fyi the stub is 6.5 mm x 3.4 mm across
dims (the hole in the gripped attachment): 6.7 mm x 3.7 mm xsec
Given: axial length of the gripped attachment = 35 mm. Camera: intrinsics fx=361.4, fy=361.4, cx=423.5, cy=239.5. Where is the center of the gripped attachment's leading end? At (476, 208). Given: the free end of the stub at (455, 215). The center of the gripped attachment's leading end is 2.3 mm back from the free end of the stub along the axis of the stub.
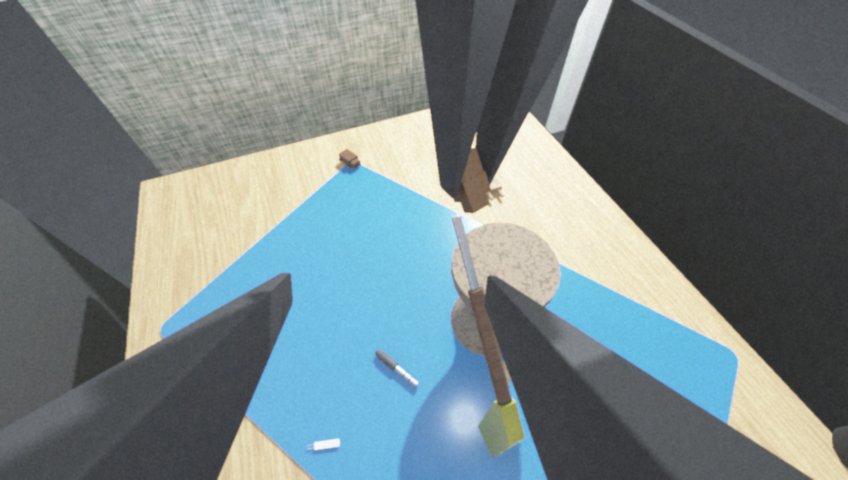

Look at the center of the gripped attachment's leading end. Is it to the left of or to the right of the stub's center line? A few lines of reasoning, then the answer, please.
Leading end at (476, 208), stub at (455, 215)
Gap along the axis ≈ 2.3 mm
Pushed straight on, it lands at (477, 212)
Its miss has a component of 21.9 px right
Scale that way ≈ 1.6 px/mm
Offset = 21.9 / 1.6 = 13.7 mm
Final answer: Right
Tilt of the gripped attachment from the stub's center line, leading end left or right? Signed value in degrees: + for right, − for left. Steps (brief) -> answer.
Leading end at (476, 208)
20 mm back along its center line: (466, 178)
If it were straight, that would be at (468, 176)
The difference has a component of 2.9 px left
At about 1.68 px/mm, that's 2.9 / 1.68 = 1.7 mm
Its rear end leans asin(1.7 / 20) = 5° that way, so its leading end points right
Final answer: 5
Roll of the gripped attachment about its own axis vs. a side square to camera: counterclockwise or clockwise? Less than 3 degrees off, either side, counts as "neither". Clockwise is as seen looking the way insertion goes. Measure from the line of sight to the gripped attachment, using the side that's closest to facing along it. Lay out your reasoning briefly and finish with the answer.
Across its leading end, its midline runs from (468, 213) to (484, 203)
Square to the camera, that would run from (466, 212) to (487, 204)
So it's rolled about 34° counterclockwise
Final answer: Counterclockwise
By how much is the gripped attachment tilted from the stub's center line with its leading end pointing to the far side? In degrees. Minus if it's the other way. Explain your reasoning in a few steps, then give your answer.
If it were straight, the gripped attachment would be seen about 80° from end-on
It's seen about 73° from end-on
Its rear end leans 80 - 73 = 7° to the near side, so its leading end points to the far side
Final answer: 7
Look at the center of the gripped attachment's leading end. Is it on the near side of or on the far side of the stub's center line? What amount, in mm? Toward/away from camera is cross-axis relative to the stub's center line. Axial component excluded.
Unclear from this view: probably between 16.0 mm to the near side and 1.0 mm to the near side. A closer look or another angle would help.
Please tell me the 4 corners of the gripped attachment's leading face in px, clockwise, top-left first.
(463, 212), (479, 203), (490, 204), (473, 213)
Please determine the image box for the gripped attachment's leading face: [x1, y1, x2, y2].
[463, 203, 490, 213]
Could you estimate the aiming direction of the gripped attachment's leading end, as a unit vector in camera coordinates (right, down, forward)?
[0.36, 0.88, 0.31]
